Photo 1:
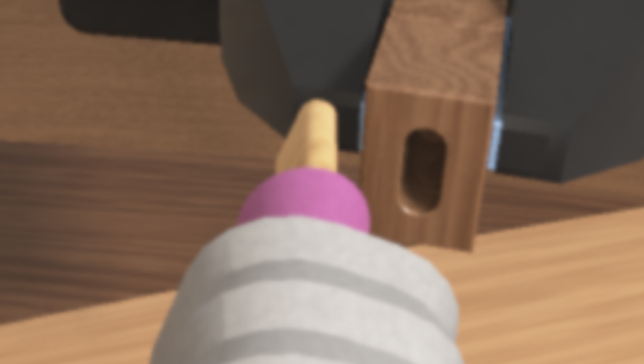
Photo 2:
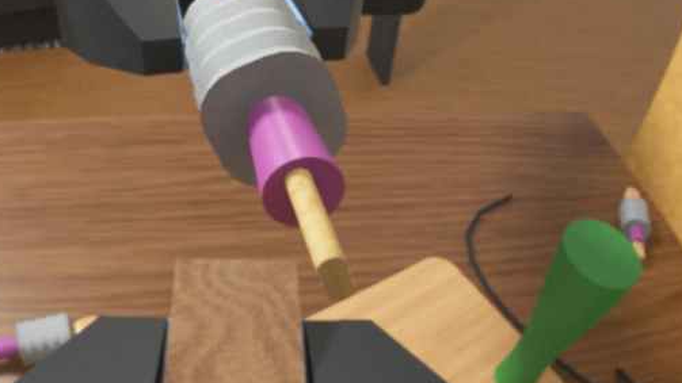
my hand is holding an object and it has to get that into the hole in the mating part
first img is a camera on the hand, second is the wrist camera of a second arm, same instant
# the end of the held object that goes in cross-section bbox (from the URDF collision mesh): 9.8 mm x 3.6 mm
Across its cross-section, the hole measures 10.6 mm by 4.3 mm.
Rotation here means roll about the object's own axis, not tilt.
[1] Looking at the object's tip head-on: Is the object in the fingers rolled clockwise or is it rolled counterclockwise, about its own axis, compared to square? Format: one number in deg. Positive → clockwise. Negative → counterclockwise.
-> -22
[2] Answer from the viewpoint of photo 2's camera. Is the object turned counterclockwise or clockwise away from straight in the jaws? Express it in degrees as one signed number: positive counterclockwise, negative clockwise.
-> 22
